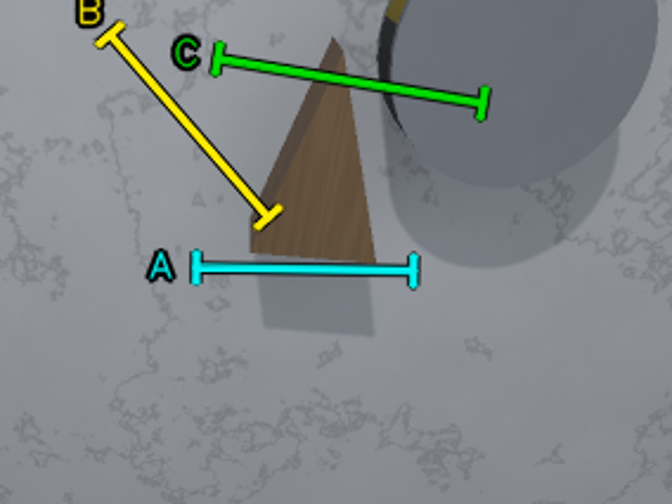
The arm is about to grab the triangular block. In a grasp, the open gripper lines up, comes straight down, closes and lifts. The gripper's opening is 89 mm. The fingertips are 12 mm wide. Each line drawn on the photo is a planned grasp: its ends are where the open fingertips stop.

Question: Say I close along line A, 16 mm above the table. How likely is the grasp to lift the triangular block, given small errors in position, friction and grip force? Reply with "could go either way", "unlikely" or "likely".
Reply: unlikely
